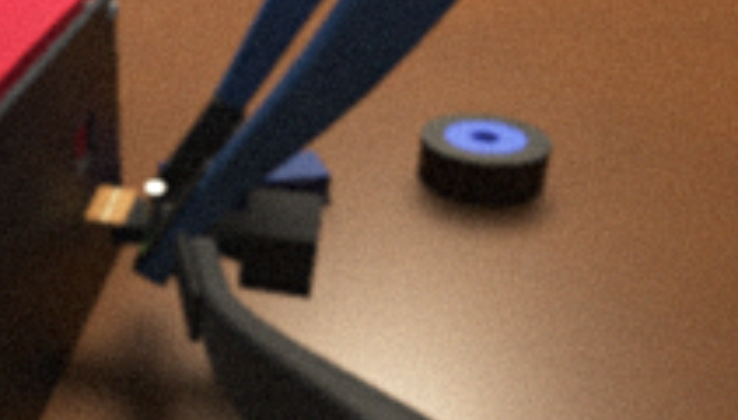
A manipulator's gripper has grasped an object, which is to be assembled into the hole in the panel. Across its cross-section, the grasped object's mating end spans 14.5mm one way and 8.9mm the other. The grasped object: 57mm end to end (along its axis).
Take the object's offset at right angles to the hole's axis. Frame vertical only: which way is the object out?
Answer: Toward the bottom
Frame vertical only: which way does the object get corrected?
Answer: Toward the top
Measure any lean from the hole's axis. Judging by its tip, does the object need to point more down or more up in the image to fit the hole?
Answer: down
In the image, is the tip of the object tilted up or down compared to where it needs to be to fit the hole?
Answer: up
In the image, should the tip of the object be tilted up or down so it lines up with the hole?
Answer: down
